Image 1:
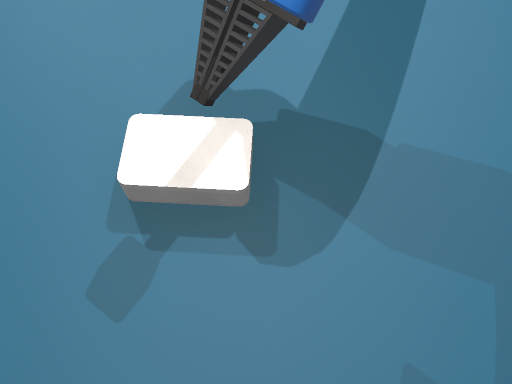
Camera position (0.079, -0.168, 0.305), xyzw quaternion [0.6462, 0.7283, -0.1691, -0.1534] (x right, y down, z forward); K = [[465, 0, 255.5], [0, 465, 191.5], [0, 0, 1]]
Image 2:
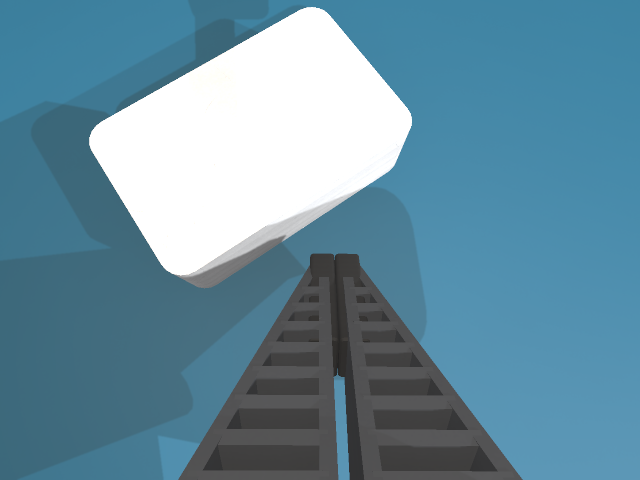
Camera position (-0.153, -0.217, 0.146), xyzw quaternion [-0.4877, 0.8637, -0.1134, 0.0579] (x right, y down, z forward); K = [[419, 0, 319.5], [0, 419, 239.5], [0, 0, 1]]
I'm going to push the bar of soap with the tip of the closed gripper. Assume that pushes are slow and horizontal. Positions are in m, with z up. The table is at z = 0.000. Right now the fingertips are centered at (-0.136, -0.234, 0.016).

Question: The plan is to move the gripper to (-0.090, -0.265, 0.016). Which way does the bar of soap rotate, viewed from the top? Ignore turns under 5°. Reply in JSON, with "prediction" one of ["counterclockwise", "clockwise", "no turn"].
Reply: {"prediction": "counterclockwise"}

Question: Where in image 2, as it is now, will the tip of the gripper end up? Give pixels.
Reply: (342, 115)

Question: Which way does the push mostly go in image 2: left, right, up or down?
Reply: up

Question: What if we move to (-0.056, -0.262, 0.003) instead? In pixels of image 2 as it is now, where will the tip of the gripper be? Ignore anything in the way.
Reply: (287, 69)

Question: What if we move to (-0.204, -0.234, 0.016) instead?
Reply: (463, 478)

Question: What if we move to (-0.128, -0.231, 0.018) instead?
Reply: (312, 256)
